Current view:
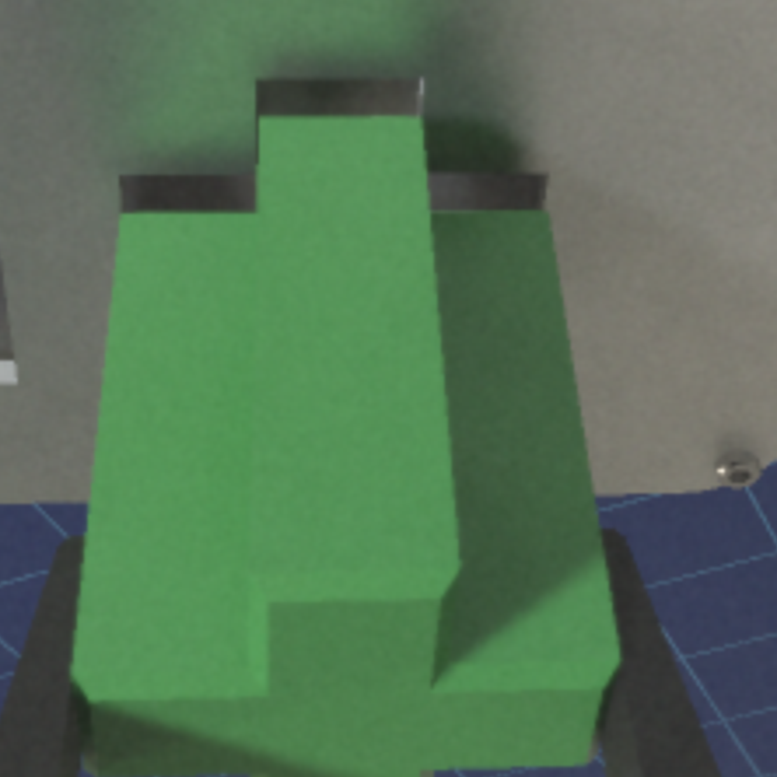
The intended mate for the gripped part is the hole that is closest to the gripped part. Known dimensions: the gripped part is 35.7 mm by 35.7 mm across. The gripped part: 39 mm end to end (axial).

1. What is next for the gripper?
It's lined up and straight, so slide it straight in.

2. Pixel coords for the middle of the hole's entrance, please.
(333, 227)

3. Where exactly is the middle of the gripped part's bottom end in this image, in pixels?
(334, 251)

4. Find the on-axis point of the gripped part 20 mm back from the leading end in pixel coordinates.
(339, 465)

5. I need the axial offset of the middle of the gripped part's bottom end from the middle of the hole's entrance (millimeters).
2.4 mm

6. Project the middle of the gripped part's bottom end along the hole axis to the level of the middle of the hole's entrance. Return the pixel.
(333, 229)

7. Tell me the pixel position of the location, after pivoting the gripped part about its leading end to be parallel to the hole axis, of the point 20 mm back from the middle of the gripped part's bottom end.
(338, 465)
